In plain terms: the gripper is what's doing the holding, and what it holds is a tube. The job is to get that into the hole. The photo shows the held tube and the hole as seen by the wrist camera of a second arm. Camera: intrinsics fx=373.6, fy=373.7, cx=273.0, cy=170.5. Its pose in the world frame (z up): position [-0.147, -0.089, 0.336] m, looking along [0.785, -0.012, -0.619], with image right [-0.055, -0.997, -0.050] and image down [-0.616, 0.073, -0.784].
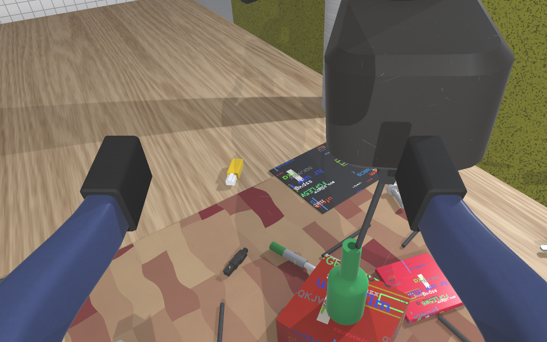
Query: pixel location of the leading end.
[357, 246]
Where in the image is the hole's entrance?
[352, 245]
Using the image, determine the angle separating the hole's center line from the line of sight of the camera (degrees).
41.0
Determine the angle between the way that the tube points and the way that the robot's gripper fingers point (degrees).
14.4
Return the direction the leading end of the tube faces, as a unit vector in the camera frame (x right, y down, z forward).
[-0.13, 0.81, 0.57]
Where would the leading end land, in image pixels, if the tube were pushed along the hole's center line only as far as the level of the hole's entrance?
[357, 247]
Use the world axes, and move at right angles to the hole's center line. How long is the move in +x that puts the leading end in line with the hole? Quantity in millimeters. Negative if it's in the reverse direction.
1.8
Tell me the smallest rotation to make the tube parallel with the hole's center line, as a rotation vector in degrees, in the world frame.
[-11, -3, 0]
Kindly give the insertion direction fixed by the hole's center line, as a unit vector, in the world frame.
[0.00, 0.00, -1.00]
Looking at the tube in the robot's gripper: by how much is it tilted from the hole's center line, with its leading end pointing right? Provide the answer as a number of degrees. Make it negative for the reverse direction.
-9.3
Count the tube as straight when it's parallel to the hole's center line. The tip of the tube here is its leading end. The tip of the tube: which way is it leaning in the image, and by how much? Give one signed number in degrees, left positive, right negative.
9.3°
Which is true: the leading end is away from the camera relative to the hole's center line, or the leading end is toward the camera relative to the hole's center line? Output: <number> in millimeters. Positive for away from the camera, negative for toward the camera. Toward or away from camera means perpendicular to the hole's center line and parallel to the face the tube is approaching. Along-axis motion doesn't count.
-0.7
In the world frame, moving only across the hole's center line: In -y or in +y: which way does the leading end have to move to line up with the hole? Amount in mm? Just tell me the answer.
3.4 mm +y
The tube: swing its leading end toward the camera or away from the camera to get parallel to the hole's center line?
Away
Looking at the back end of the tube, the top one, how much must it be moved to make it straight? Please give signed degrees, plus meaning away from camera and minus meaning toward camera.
-5.9°
